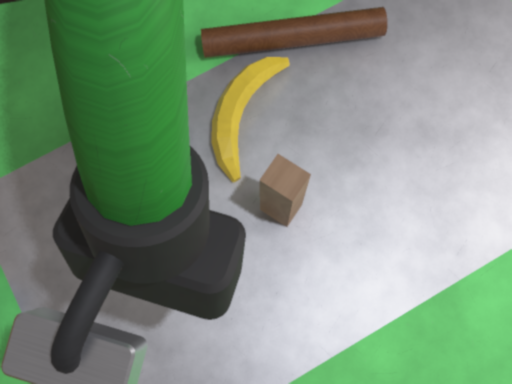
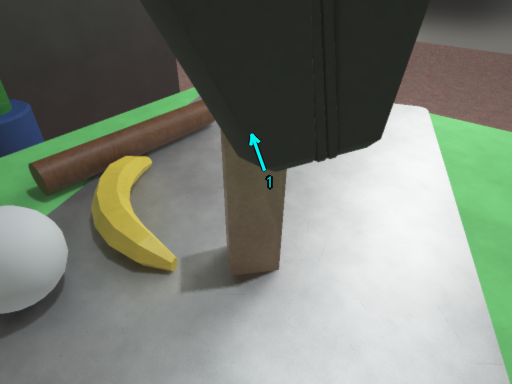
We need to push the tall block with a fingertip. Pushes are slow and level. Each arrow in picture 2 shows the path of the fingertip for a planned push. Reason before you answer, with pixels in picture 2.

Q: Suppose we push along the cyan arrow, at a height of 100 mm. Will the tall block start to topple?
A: Center of mass: (252, 195)
Path: (264, 169) to (252, 135)
The push is 100 mm up, and the edge of the base is 15 mm past the center of mass.
Tipping takes table friction over about 0.1, and most tables have more.
Answer: Yes
